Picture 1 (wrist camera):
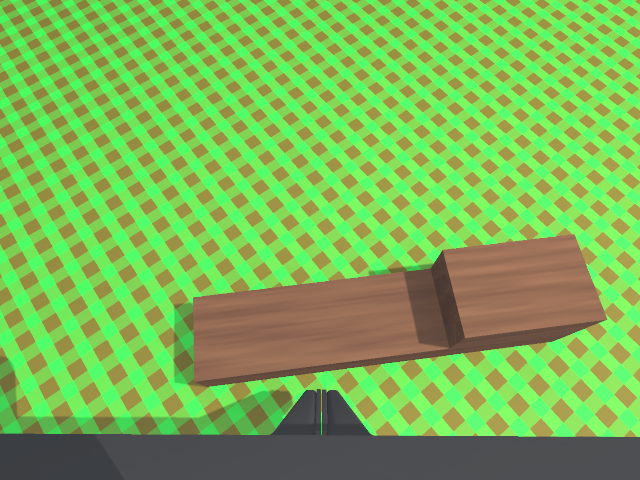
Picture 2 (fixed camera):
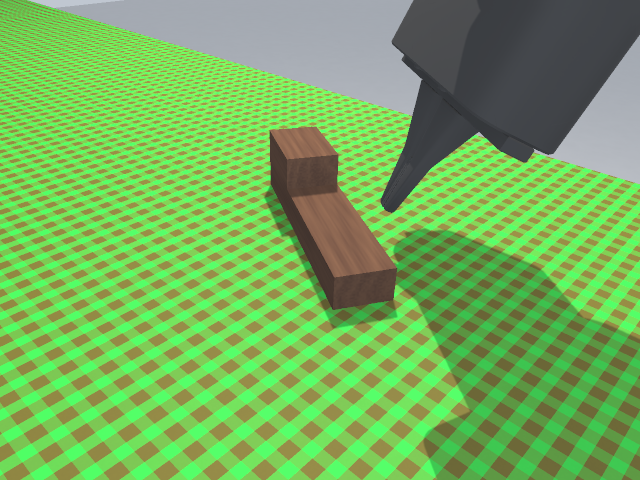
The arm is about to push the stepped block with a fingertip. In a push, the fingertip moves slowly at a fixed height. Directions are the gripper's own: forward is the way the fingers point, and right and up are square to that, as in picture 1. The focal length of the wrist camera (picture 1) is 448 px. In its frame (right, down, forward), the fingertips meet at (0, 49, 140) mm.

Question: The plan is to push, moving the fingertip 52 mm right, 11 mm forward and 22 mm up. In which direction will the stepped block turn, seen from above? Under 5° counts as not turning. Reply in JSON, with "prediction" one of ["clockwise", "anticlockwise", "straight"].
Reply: {"prediction": "anticlockwise"}

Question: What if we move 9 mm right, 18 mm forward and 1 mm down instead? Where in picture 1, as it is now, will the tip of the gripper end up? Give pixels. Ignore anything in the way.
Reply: (347, 381)

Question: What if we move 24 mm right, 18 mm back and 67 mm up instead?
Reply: (412, 178)

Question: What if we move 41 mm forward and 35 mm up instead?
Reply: (321, 272)

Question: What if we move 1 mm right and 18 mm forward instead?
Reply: (325, 377)

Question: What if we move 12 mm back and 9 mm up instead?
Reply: (321, 383)

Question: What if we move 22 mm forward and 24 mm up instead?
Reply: (321, 308)
